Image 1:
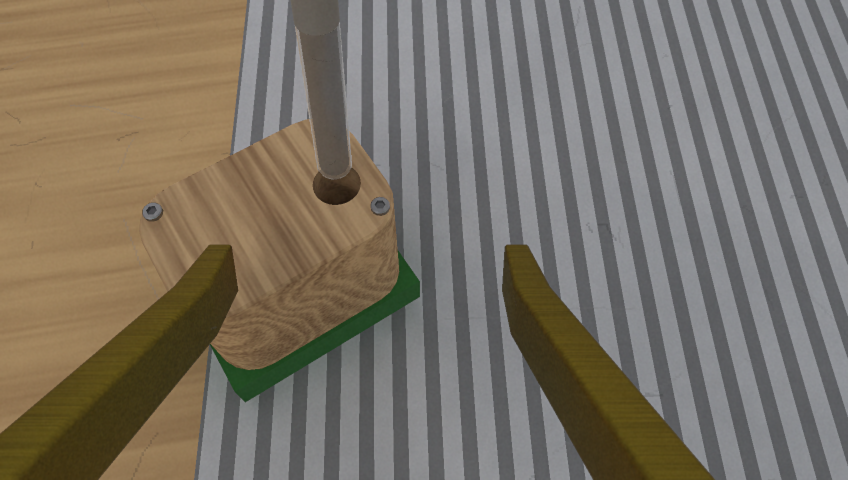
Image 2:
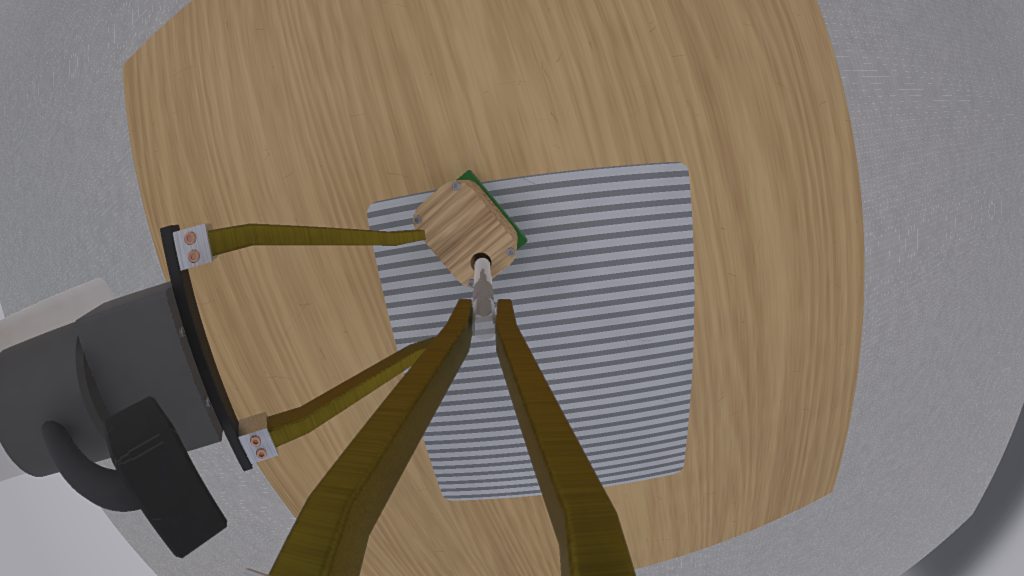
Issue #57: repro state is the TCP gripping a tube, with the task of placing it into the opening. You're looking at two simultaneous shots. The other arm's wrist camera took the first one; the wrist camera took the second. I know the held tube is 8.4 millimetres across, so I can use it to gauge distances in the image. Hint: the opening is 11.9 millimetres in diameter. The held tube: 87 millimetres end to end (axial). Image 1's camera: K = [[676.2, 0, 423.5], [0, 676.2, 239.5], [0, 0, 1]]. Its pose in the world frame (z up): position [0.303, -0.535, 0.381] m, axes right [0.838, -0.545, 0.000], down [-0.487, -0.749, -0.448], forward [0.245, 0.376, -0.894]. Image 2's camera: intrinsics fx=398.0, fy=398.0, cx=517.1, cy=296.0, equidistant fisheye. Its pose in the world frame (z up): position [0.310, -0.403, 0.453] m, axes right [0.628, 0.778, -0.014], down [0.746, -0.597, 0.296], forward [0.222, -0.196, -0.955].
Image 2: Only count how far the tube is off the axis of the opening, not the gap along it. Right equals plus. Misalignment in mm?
1.4 mm
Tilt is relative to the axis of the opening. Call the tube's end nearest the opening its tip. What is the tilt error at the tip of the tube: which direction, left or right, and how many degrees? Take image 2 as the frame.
Left, 6°
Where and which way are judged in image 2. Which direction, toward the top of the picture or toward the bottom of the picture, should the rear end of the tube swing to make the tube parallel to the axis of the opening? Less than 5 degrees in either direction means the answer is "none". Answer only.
none
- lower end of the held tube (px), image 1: (334, 166)
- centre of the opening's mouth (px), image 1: (336, 184)
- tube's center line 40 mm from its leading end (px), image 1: (318, 35)
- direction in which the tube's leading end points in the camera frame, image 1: [-0.04, 0.54, 0.84]
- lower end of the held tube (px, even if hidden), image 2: (482, 265)
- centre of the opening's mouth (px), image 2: (480, 262)
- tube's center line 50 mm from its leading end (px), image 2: (483, 293)
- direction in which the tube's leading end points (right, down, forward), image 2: [-0.09, -0.32, 0.94]
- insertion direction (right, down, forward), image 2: [0.01, -0.30, 0.96]
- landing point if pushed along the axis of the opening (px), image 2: (483, 262)
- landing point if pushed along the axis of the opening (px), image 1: (337, 179)
